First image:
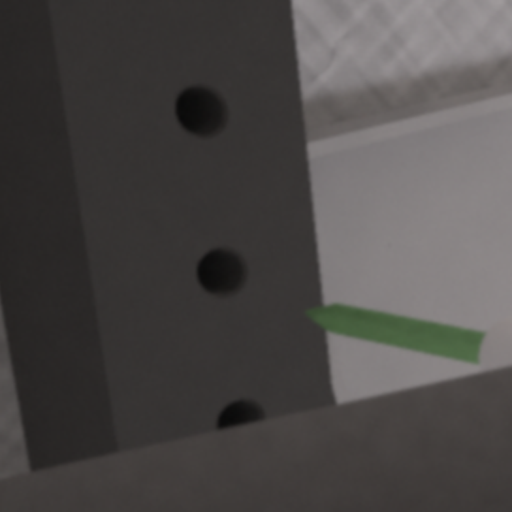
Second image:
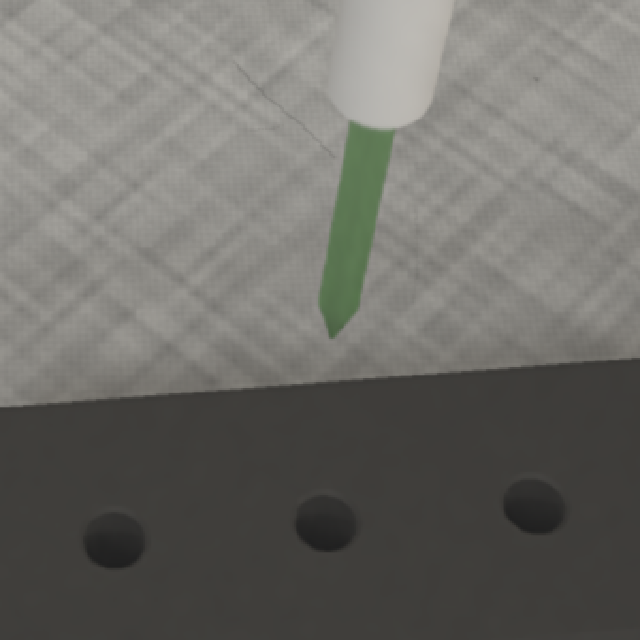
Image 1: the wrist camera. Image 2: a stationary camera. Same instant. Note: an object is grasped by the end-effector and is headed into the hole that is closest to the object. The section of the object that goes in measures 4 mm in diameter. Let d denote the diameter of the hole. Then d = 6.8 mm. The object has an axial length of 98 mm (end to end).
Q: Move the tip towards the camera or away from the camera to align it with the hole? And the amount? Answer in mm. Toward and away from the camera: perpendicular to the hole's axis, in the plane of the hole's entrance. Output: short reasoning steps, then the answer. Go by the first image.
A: The first image: tip at (307, 312), hole at (221, 272)
The second image: tip at (332, 336), hole at (326, 520)
Let g be the gap along the axis, d the offset away from the first image's camera, and s the offset downward in the first image
s ≈ 3.1 mm
In the first image it looks 10.3 mm out along the axis: 0.51 g + 0.86 d - 0.01 s = 10.3
In the second image it looks 17.7 mm out along the axis: 0.48 g - 0.88 d - 0.02 s = 17.7
Solving: g = 28.3 mm, d = -4.8 mm
Answer: 4.8 mm away
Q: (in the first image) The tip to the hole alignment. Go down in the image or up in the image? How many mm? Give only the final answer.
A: 3.1 mm up
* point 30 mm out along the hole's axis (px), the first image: (351, 297)
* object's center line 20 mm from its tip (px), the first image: (406, 332)
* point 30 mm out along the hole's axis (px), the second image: (357, 373)
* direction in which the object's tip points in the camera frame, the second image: [-0.01, 0.61, 0.80]
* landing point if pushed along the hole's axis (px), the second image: (304, 477)
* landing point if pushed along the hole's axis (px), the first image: (185, 287)
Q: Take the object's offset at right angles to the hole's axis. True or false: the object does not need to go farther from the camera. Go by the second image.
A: True
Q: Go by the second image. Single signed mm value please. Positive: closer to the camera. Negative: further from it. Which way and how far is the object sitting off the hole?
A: -4.6
